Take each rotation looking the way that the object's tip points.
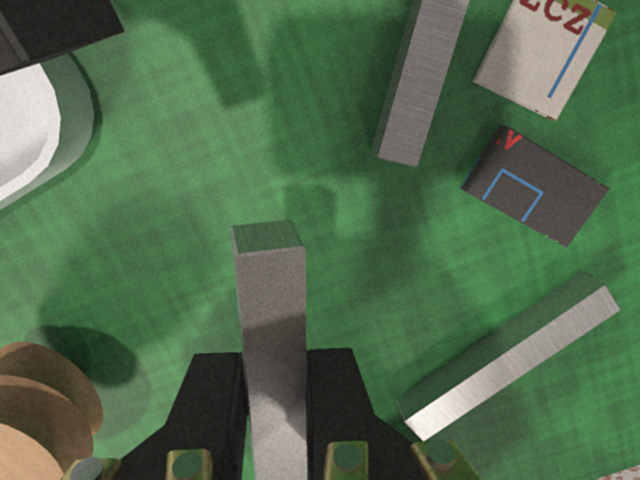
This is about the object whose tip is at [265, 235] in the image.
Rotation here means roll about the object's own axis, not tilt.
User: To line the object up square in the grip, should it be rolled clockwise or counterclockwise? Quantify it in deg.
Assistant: counterclockwise, 11°
